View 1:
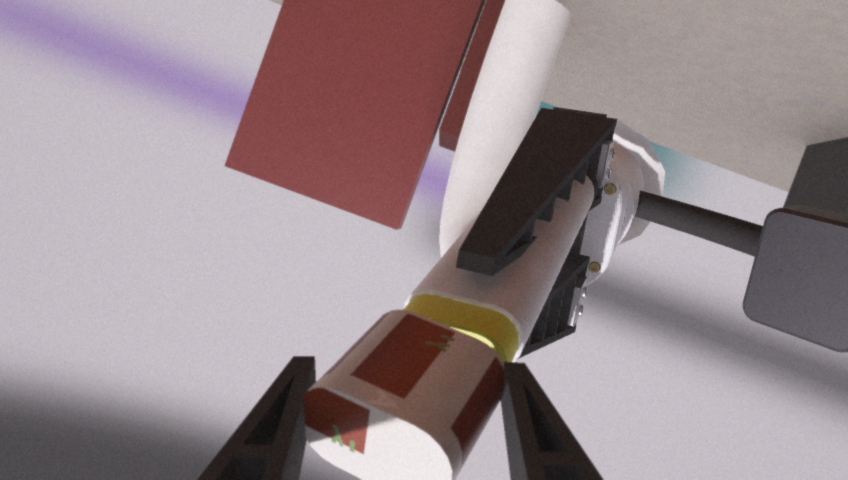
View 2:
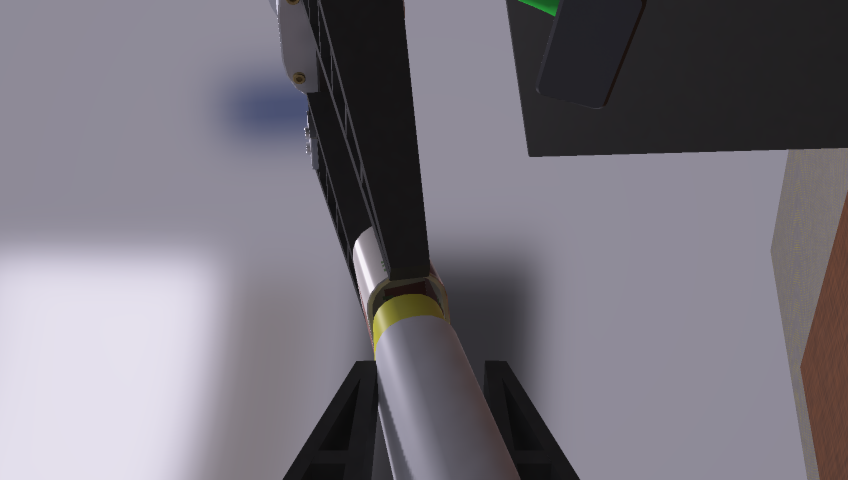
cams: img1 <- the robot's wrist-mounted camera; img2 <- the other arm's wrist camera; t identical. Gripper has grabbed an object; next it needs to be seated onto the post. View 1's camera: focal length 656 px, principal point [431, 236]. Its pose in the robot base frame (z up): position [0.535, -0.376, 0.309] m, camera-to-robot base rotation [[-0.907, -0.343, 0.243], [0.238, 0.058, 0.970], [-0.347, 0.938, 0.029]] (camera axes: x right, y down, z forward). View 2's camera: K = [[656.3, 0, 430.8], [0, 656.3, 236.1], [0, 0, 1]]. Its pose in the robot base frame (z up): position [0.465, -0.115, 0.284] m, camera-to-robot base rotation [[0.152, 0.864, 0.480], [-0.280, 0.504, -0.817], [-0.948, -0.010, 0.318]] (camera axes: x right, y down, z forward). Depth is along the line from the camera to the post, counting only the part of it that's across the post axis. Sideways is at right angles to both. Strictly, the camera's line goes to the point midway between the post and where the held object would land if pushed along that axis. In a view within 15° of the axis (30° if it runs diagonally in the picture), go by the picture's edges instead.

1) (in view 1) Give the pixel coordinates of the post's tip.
[446, 351]
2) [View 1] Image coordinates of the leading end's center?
[438, 358]
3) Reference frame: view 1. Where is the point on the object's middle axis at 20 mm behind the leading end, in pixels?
[396, 413]
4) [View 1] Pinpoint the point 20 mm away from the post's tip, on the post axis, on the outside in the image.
[411, 404]
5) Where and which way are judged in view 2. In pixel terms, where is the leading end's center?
[412, 332]
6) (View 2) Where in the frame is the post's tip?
[408, 348]
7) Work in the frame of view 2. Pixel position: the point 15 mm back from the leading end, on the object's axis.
[401, 301]
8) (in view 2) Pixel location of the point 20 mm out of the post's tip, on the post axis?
[393, 302]
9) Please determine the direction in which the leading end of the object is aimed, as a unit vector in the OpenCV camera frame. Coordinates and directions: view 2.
[0.22, 0.40, -0.89]
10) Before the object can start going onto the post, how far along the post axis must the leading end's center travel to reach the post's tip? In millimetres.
5.7 mm
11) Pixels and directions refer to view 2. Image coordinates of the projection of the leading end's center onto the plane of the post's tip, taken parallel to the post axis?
[416, 346]
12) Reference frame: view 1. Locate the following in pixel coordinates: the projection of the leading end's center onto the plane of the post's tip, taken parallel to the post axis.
[447, 344]
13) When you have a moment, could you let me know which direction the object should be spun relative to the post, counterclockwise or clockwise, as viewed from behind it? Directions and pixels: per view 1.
Counterclockwise
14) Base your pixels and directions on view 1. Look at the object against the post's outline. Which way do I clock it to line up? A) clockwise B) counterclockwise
B
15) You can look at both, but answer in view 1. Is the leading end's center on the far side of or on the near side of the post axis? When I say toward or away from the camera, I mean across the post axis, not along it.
near side
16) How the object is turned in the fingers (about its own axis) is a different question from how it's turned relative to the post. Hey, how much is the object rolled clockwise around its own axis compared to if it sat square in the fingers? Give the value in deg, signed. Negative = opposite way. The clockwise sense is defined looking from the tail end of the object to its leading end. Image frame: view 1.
7
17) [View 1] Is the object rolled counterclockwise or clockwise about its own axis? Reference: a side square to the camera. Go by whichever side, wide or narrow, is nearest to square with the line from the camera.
counterclockwise
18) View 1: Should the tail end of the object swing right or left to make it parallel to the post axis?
right
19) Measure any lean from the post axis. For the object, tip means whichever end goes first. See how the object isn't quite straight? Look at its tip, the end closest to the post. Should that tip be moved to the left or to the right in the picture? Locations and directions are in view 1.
Left
